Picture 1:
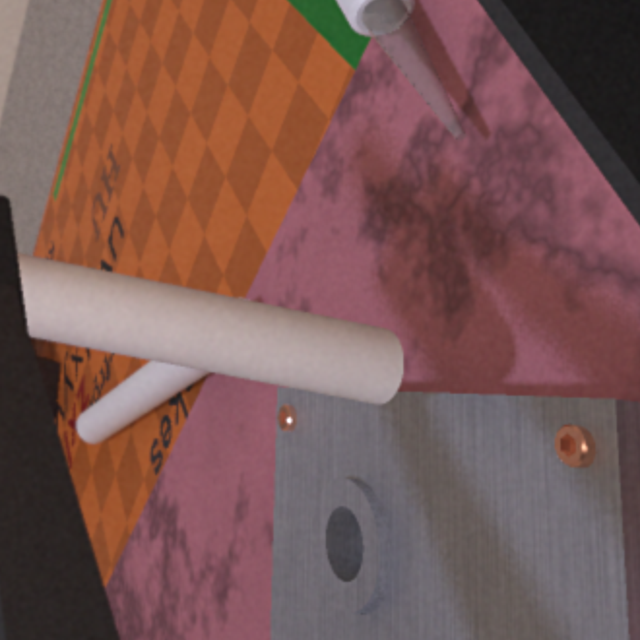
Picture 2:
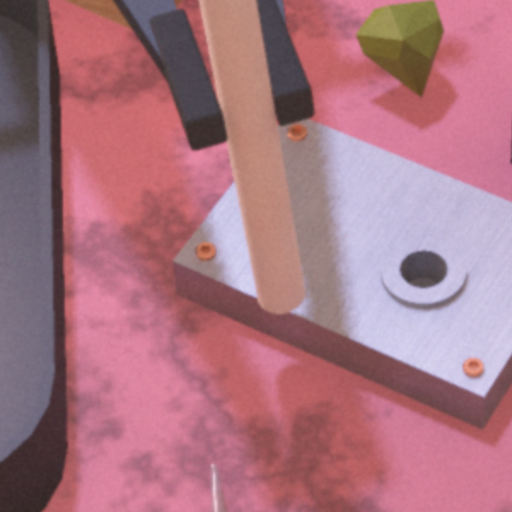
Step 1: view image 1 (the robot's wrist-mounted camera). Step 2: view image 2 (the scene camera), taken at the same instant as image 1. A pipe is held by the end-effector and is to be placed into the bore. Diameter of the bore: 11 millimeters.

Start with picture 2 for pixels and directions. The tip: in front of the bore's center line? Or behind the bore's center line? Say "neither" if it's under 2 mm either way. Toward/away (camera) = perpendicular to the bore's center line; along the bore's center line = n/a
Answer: in front
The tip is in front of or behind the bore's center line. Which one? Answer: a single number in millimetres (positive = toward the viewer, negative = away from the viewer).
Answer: 11.5
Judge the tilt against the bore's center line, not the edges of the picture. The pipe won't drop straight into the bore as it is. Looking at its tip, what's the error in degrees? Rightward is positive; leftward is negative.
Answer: +4°
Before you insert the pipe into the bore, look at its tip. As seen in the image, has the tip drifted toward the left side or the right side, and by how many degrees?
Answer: The right side, 4 degrees
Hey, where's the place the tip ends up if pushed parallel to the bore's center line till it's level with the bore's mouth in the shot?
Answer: [282, 314]
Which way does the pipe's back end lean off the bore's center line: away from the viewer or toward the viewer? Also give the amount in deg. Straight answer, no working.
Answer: toward, 1°
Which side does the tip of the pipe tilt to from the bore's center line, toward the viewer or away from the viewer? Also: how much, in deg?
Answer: away, 1°
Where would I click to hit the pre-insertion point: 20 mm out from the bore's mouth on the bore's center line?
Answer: [424, 212]
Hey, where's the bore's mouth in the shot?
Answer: [423, 269]
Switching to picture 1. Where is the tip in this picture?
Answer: [379, 365]
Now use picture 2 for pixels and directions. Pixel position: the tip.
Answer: [281, 294]
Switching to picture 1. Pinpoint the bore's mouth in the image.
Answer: [343, 543]
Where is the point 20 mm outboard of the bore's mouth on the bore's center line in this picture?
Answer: [221, 529]
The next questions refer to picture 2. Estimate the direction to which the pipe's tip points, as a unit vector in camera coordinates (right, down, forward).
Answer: [0.05, 0.64, 0.77]
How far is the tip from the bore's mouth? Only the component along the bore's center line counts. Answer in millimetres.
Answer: 7.2 mm
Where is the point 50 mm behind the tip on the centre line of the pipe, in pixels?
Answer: [254, 149]
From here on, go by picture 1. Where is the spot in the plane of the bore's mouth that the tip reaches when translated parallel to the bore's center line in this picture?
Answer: [427, 372]
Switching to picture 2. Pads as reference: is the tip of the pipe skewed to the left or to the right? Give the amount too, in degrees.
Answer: 0°
